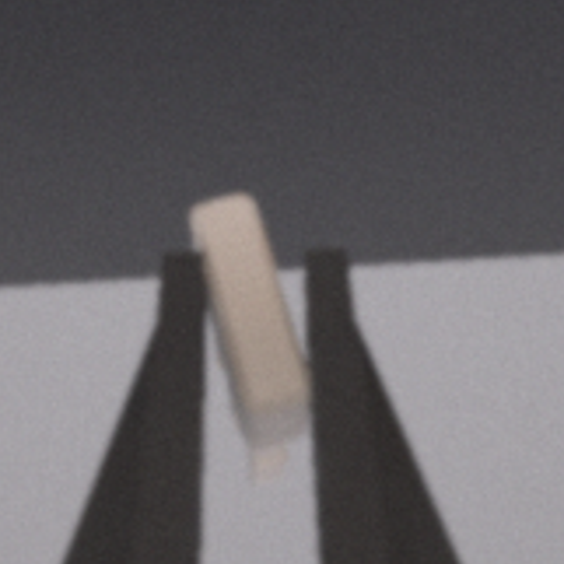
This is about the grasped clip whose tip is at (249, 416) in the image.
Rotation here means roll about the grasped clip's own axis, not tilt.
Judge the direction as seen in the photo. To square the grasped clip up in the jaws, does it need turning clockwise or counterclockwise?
clockwise
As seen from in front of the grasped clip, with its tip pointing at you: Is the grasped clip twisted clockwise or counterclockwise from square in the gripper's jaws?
clockwise
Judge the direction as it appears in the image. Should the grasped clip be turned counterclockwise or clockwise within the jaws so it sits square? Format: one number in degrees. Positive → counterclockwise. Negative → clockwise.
-15
